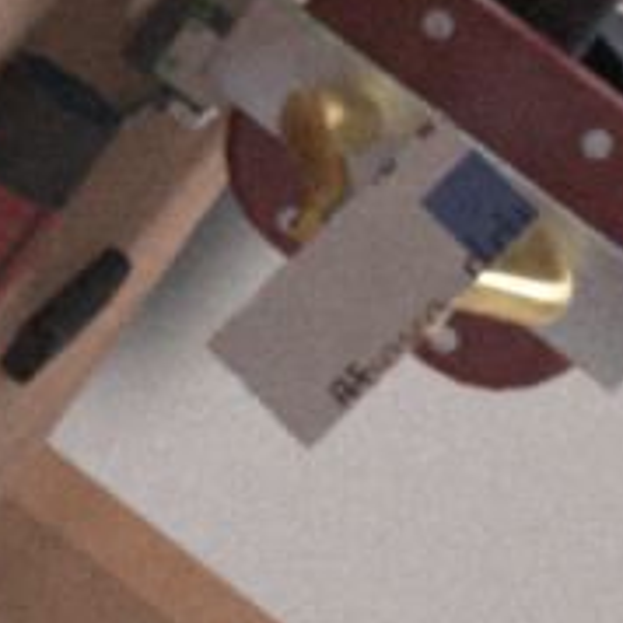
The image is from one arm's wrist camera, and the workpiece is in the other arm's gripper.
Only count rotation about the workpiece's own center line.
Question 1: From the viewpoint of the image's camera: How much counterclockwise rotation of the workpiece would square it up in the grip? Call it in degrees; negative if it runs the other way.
7

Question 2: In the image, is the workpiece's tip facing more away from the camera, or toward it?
Toward

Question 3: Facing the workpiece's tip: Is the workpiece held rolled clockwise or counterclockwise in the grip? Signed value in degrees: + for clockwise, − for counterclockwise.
7
